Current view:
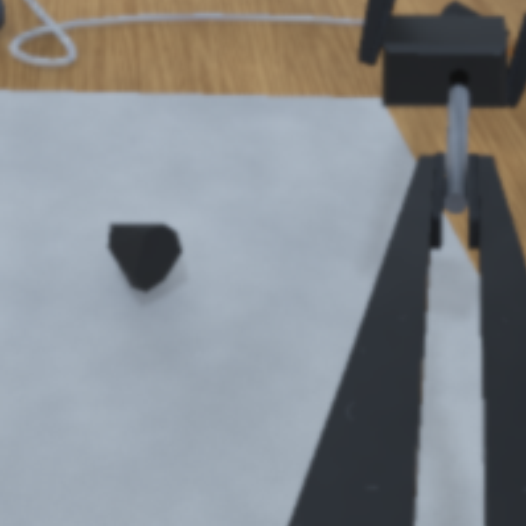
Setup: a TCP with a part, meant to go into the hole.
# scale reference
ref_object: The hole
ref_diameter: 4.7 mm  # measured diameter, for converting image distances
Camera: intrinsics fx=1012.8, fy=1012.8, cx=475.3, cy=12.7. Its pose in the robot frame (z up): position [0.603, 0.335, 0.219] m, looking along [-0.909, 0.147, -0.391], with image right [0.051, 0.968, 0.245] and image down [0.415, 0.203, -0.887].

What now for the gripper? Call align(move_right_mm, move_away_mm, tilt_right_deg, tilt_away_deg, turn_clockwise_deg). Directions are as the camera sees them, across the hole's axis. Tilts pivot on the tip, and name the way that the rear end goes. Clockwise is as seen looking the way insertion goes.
align(0.0, 0.0, 0, 0, 0)
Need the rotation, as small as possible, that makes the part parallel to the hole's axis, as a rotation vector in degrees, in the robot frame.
[0, 0, 0]
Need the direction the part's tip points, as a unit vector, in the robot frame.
[-1.00, 0.07, -0.07]
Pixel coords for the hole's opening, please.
(459, 78)
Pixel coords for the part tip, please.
(458, 94)
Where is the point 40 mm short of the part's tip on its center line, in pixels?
(456, 183)
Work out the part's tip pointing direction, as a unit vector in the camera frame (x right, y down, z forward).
[0.00, -0.33, 0.94]
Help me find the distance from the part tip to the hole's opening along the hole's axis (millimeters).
9 mm
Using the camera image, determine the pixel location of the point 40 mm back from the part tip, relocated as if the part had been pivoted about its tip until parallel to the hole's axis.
(457, 183)
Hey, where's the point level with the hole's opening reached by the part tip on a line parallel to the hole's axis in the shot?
(459, 78)
